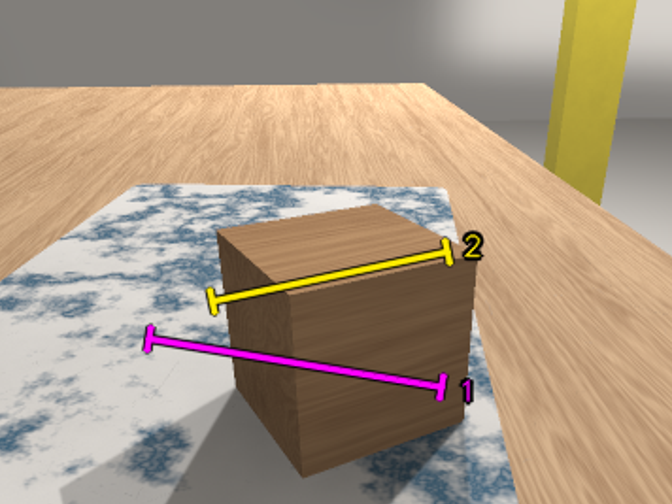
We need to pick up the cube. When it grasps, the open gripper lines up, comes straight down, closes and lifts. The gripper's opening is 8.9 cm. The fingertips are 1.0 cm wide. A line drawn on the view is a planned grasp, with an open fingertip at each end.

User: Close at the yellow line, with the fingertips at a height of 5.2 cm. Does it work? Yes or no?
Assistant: Yes
